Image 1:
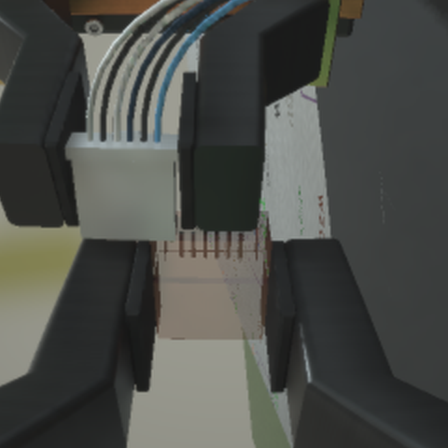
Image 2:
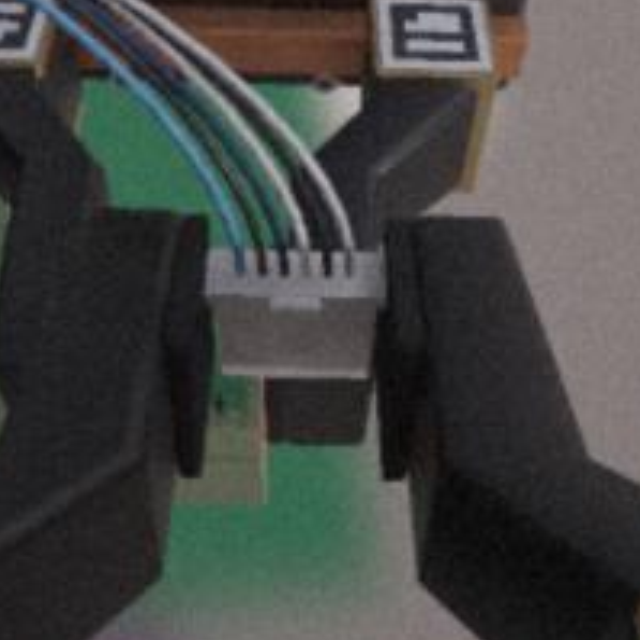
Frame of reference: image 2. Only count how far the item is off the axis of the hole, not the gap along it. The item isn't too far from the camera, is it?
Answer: Yes, it is.
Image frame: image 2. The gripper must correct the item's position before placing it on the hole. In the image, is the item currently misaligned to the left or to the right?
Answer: To the right
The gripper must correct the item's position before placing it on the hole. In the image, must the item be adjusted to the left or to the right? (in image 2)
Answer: To the left
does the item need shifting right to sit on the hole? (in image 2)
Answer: no
